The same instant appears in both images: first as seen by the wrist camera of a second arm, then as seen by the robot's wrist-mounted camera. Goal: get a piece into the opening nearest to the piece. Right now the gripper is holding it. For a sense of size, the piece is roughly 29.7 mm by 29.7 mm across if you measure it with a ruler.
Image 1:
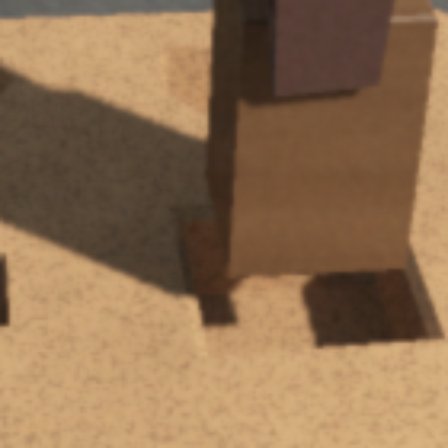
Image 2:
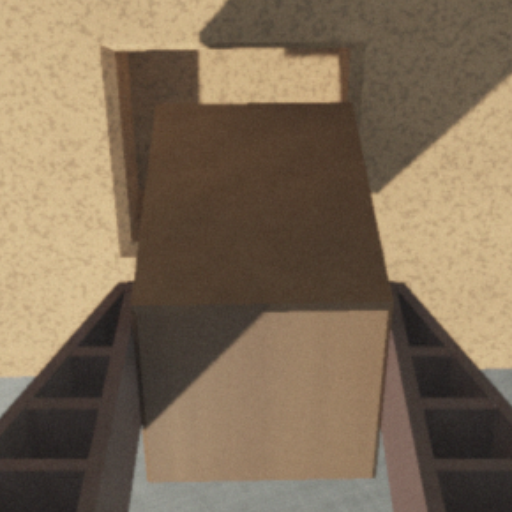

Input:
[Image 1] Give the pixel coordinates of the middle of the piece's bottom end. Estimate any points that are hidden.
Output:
[302, 223]
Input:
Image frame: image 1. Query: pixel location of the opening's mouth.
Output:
[301, 270]
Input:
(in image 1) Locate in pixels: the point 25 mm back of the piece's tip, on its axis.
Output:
[312, 99]
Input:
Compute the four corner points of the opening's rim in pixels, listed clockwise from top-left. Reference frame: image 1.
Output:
[181, 213], [384, 202], [431, 332], [208, 347]
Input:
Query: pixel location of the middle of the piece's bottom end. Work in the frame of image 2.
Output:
[254, 182]
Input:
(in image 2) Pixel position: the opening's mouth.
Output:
[234, 156]
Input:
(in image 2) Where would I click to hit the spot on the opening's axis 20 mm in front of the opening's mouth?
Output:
[235, 225]
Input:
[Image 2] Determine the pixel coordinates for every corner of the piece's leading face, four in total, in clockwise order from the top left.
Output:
[161, 105], [347, 103], [338, 251], [170, 254]
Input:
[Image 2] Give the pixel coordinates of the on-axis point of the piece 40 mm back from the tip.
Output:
[260, 354]
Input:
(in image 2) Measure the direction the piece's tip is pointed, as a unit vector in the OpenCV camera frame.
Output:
[-0.02, -0.57, 0.82]
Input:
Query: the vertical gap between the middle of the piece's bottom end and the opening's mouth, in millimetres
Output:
7.8 mm
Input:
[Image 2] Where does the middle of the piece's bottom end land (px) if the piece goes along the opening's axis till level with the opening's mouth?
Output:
[253, 157]
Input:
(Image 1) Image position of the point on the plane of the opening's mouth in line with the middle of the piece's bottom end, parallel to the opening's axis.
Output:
[299, 259]
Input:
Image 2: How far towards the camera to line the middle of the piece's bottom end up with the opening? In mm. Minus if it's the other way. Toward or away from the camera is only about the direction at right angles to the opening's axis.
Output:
0.2
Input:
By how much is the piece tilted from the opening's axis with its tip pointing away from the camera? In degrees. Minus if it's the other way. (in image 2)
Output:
-1
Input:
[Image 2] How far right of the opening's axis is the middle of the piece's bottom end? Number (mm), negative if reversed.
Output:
3.2
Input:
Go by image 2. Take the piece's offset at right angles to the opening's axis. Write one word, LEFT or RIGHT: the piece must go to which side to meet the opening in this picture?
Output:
LEFT
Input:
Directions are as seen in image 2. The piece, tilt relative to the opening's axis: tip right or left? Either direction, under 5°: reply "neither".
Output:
neither
